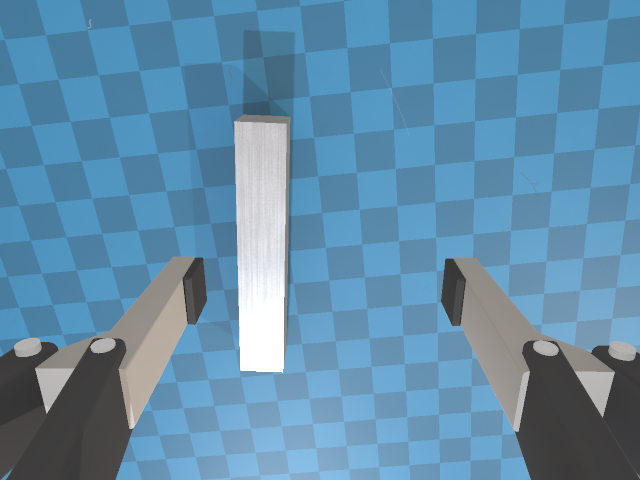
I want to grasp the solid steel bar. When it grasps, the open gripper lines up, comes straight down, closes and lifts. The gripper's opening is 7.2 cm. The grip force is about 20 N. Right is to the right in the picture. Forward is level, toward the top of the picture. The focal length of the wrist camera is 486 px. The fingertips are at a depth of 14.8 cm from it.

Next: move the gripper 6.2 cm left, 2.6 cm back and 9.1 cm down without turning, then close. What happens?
A finger hits the solid steel bar on the way in.

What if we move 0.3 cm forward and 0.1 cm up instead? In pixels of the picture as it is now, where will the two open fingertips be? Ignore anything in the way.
[204, 270] and [444, 271]

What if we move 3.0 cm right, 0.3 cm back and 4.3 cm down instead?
[307, 238] and [494, 239]

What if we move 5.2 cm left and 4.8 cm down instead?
[102, 225] and [283, 225]

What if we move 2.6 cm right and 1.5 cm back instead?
[290, 322] and [520, 323]

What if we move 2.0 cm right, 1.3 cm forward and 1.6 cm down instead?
[273, 221] and [496, 222]

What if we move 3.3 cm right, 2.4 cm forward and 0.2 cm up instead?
[315, 204] and [571, 205]

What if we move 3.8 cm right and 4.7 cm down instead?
[329, 226] and [512, 227]
